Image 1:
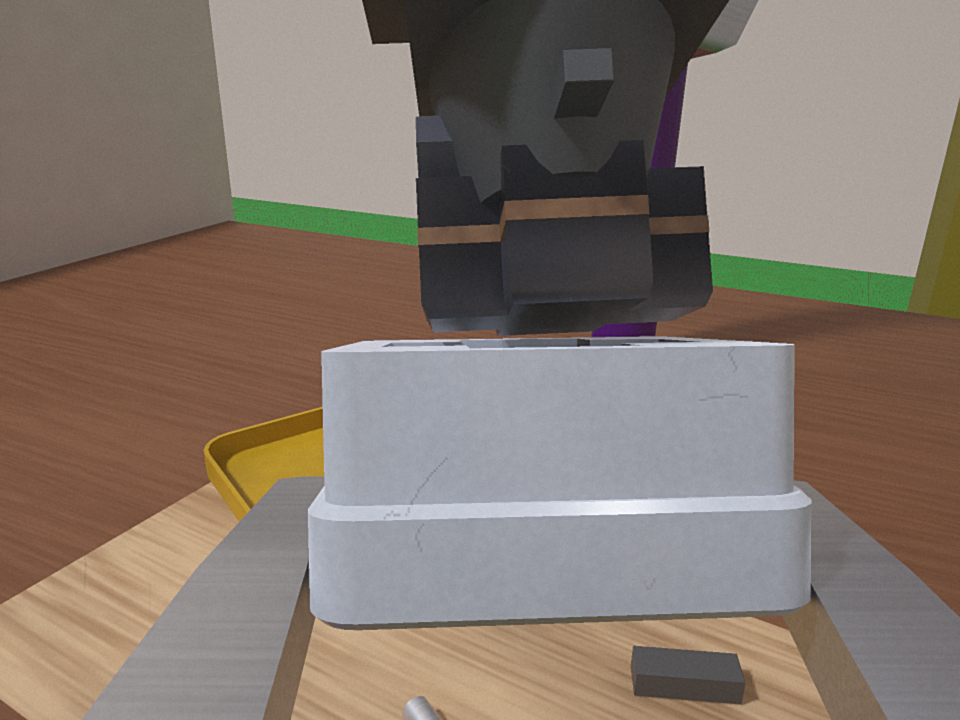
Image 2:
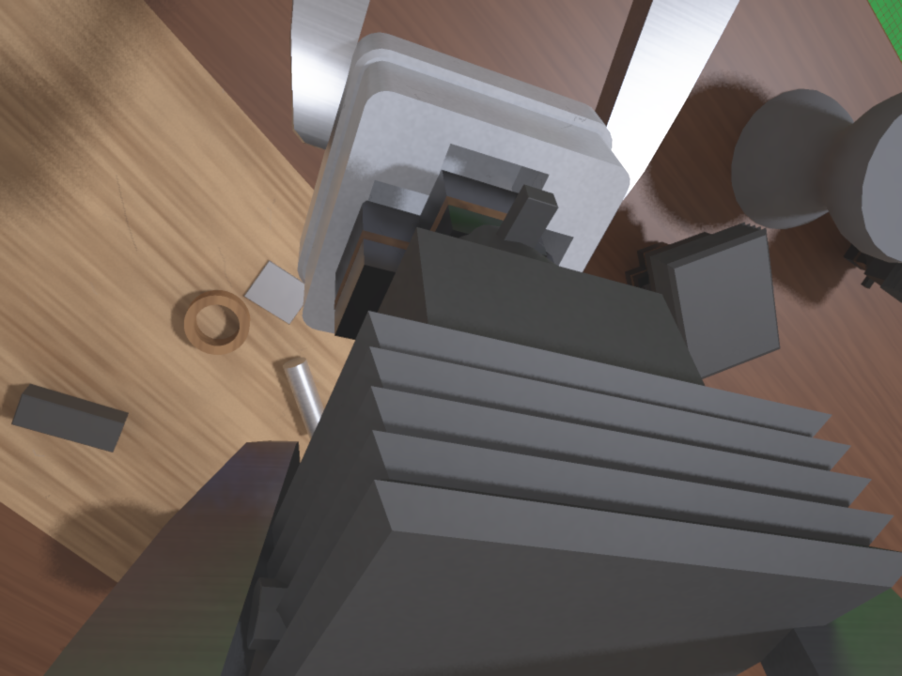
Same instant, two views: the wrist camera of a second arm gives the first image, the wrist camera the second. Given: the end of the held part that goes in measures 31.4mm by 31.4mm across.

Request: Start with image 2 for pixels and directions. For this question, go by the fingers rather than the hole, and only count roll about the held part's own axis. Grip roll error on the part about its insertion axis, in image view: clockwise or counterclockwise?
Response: clockwise
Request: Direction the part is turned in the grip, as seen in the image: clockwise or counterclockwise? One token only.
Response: clockwise
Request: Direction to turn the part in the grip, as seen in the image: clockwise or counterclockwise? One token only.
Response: counterclockwise
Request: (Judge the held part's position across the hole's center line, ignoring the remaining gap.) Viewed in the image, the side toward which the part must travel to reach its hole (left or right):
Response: Right
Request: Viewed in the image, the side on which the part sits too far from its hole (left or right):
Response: Left
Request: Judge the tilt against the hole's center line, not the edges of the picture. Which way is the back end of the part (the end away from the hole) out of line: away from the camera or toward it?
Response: Away from the camera
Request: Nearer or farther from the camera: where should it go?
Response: farther
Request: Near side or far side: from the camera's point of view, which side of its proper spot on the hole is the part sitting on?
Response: Near side
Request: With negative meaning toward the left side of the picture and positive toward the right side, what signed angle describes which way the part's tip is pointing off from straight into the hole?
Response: +2°
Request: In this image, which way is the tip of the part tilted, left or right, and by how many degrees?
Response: Right, 2 degrees
